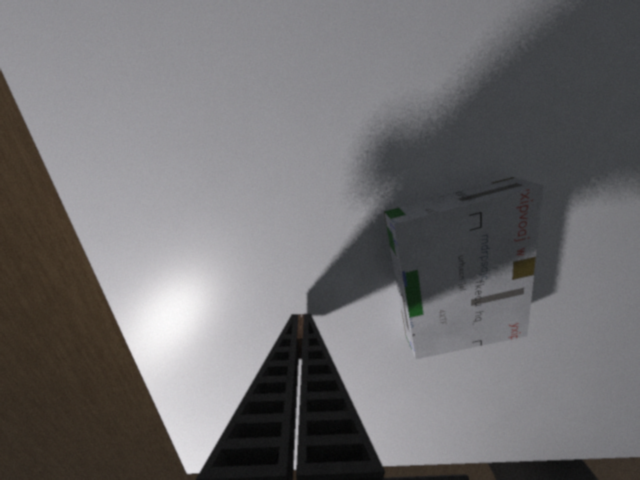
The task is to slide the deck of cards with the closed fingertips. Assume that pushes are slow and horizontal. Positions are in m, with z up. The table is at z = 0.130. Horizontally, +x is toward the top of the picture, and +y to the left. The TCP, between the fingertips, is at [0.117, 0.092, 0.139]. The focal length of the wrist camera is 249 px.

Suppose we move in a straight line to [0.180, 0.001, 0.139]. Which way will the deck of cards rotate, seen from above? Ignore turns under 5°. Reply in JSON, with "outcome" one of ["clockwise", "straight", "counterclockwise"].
{"outcome": "clockwise"}

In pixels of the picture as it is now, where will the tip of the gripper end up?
[480, 225]

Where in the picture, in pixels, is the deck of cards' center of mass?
[459, 277]
